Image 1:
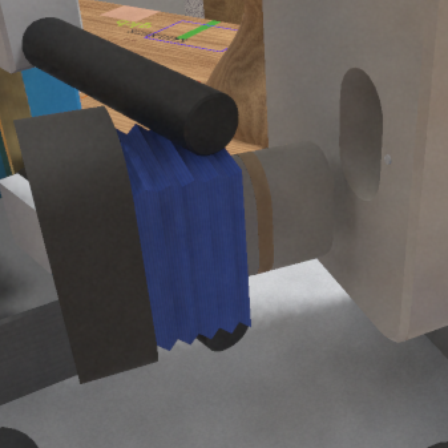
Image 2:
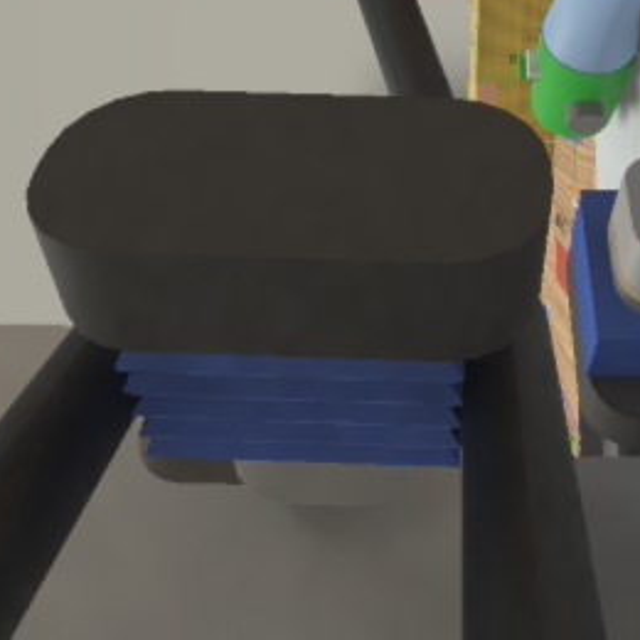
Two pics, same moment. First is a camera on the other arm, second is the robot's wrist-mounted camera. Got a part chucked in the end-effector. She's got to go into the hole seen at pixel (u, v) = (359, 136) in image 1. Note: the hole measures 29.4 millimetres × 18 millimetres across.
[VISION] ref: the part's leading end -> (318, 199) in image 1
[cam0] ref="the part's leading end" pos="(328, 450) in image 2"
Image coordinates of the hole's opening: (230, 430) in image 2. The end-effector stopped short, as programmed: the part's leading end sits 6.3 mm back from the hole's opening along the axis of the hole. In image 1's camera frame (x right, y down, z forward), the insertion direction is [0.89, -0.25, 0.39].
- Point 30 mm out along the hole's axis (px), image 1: (226, 166)
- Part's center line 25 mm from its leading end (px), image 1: (213, 223)
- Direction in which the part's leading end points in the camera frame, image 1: [0.90, -0.23, 0.36]
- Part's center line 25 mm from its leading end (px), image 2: (317, 350)
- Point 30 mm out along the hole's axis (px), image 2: (205, 308)
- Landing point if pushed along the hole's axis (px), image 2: (331, 473)
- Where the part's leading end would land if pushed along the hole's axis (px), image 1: (342, 192)
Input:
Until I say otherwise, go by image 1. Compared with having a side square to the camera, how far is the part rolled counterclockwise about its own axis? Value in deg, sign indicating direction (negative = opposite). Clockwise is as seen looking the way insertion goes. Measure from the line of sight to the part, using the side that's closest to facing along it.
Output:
-33.9
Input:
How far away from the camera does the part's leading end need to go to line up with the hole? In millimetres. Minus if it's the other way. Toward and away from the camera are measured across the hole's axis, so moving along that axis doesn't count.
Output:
-15
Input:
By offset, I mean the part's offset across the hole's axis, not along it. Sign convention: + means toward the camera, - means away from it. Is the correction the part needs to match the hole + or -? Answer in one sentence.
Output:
The correction is +.
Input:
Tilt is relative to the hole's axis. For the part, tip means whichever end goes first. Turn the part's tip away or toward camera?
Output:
away
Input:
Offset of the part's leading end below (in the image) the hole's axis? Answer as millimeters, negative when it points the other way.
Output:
11
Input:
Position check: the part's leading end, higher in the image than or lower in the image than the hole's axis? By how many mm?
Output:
11 mm lower
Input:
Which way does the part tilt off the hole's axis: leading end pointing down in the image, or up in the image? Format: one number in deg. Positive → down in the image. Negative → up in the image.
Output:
1.2
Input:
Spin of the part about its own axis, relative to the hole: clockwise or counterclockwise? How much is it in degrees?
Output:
1.0 deg clockwise
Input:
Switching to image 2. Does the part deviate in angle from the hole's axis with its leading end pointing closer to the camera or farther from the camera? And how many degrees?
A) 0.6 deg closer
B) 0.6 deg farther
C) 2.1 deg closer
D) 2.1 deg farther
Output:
D
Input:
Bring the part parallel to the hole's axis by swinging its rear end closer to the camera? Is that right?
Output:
No
